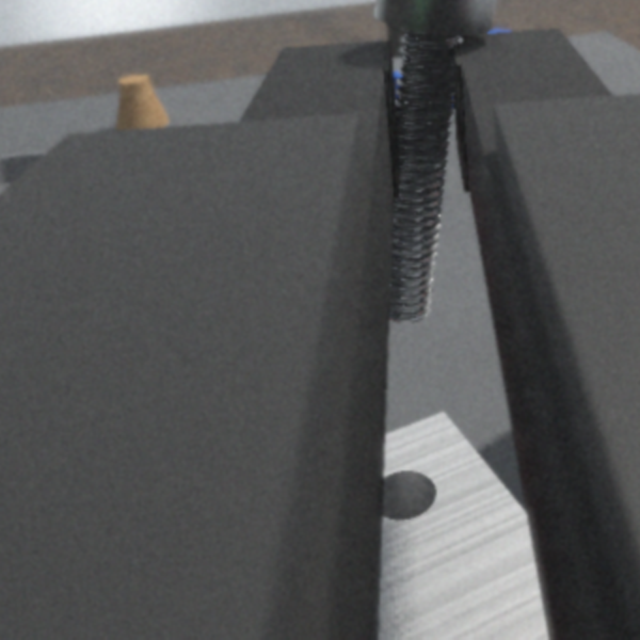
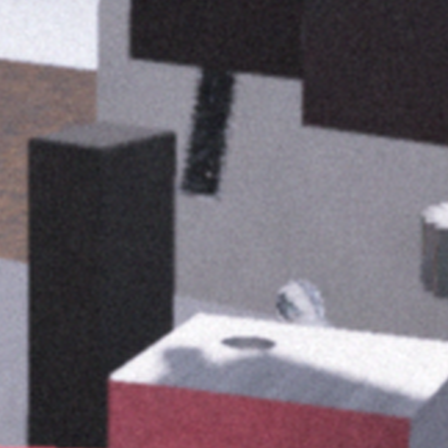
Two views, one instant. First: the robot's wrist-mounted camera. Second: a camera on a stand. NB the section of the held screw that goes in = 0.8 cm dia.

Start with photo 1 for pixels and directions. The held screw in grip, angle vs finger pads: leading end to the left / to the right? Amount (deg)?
10 deg left
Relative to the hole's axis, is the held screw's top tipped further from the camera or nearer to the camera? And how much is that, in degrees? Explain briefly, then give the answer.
If it were straight, the held screw would be seen about 59° from end-on
It's seen about 58° from end-on
Its top leans 59 - 58 = 1° nearer to the camera, so its leading end points further from the camera
=> 1 deg nearer
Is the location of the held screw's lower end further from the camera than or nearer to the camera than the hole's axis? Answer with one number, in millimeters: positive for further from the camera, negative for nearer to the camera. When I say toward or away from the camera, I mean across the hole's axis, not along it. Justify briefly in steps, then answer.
Photo 1: leading end at [402, 308], hole at [403, 494]
Photo 2: leading end at [199, 196], hole at [248, 342]
Let g be the gap along the axis, d the offset away from photo 1's camera, and s the offset to the right in photo 1
s ≈ 2.7 mm
In photo 1 it looks 23.7 mm out along the axis: 0.74 g + 0.67 d - 0.01 s = 23.7
In photo 2 it looks -8.0 mm across the axis (right is positive): -0.78 d + 0.62 s = -8.0
Solving: g = 20.8 mm, d = 12.4 mm
=> 12.4
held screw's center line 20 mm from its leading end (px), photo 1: [416, 179]
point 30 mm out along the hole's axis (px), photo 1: [380, 299]
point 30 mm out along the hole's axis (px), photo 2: [251, 151]
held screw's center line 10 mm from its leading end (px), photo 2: [208, 133]
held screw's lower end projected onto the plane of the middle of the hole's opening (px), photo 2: [197, 324]
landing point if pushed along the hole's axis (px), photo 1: [415, 431]
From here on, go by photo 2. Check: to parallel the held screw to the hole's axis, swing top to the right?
no
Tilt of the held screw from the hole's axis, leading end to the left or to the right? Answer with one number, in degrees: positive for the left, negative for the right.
8
